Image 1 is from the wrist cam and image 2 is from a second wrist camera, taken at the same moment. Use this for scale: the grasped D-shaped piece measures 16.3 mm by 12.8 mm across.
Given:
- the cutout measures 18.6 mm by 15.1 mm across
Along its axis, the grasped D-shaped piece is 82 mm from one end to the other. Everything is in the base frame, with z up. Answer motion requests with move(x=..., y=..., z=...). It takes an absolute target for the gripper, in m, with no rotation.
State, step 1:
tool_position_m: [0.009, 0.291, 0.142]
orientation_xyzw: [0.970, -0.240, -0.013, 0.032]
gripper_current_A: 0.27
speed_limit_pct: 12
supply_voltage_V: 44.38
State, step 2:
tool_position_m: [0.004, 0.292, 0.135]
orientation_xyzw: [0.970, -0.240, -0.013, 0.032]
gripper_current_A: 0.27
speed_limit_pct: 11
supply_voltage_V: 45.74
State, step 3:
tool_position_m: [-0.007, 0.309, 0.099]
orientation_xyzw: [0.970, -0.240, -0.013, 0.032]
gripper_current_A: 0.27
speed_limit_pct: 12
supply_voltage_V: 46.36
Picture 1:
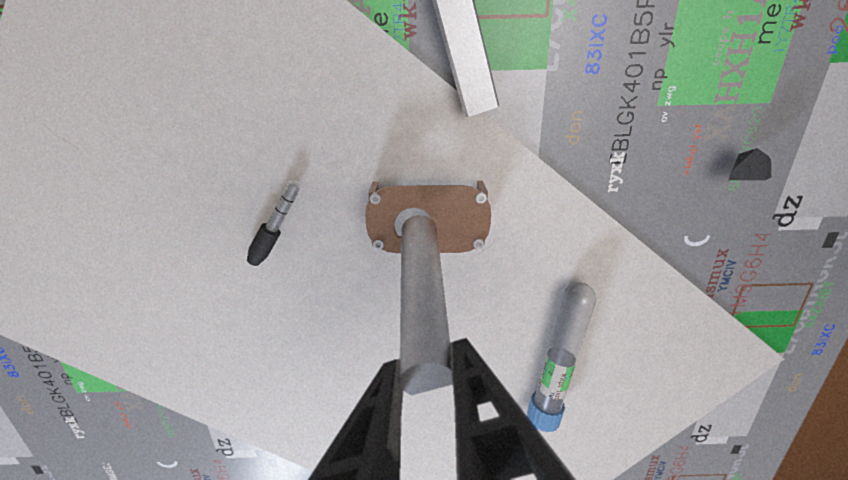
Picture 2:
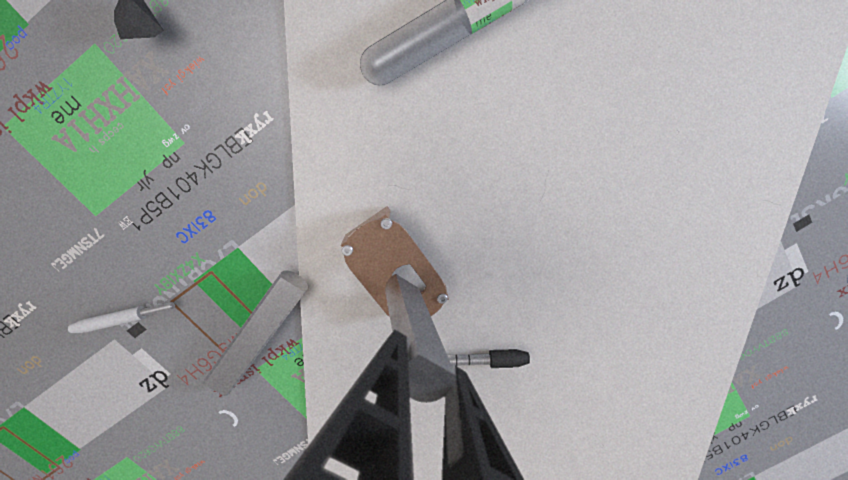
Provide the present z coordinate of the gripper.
0.099 m
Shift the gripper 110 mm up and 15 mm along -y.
move(x=-0.007, y=0.294, z=0.209)
